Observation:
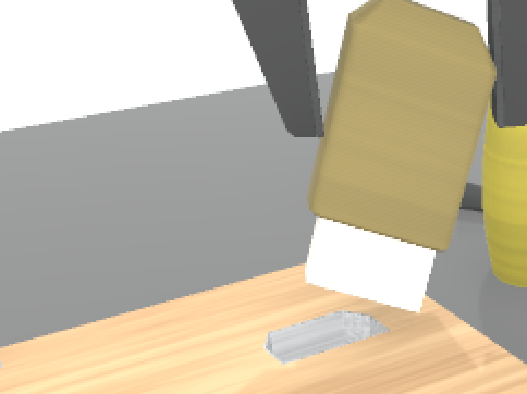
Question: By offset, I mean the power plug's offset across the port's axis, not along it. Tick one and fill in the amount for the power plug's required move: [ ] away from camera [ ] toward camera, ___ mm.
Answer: Toward camera, 7.1 mm

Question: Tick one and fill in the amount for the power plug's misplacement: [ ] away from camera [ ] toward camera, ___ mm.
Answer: Away from camera, 7.1 mm

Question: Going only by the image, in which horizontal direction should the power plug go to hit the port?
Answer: Leftward

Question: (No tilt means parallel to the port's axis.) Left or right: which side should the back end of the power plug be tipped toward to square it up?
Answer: Left

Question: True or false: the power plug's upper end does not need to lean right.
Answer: true

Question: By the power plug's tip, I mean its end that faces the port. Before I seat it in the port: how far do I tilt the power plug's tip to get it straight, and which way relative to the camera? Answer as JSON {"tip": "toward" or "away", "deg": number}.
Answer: {"tip": "away", "deg": 10}

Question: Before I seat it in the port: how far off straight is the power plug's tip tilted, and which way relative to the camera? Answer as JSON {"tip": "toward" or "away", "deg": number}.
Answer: {"tip": "toward", "deg": 10}

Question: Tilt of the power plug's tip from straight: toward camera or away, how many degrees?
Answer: Toward, 10°
